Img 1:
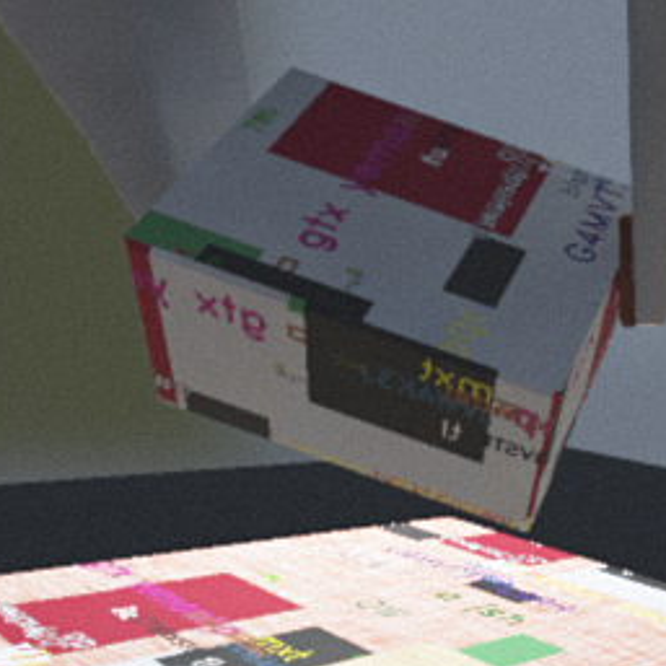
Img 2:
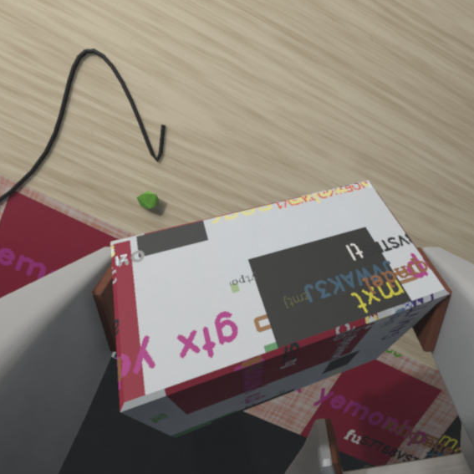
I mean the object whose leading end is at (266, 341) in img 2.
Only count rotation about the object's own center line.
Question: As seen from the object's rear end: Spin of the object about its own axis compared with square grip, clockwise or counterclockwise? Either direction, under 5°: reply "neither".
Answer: counterclockwise

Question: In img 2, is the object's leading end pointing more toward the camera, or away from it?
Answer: away

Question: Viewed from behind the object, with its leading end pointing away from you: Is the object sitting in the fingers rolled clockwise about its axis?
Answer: no
